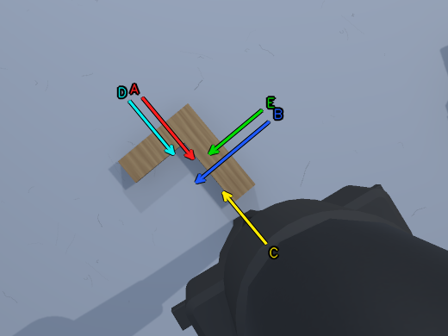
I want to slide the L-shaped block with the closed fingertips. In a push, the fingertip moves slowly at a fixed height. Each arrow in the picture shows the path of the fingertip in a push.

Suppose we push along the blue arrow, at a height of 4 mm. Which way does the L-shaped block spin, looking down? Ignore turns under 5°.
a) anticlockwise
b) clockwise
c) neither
b
